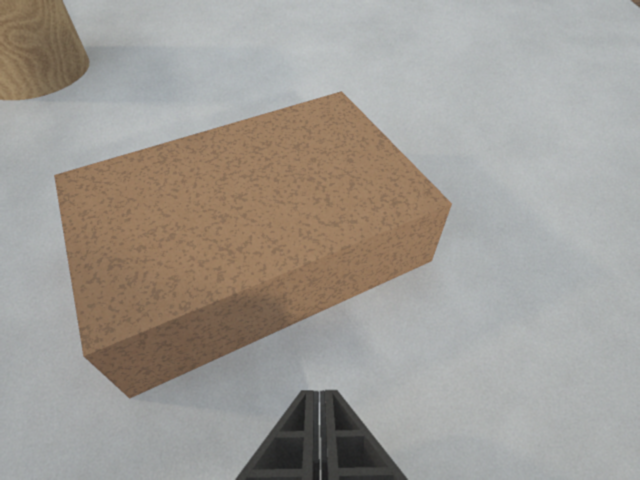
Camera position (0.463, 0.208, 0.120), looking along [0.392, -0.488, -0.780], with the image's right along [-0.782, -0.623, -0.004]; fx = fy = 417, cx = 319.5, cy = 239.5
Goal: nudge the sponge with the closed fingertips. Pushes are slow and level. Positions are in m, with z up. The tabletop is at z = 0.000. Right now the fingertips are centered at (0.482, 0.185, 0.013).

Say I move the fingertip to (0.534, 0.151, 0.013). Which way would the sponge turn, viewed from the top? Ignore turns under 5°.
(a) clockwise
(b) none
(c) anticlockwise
b

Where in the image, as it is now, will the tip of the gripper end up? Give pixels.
(259, 235)

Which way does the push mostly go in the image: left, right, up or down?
up

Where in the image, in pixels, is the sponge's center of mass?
(252, 220)

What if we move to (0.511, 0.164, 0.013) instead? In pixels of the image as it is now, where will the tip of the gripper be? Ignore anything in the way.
(286, 297)

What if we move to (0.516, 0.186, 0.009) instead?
(222, 348)
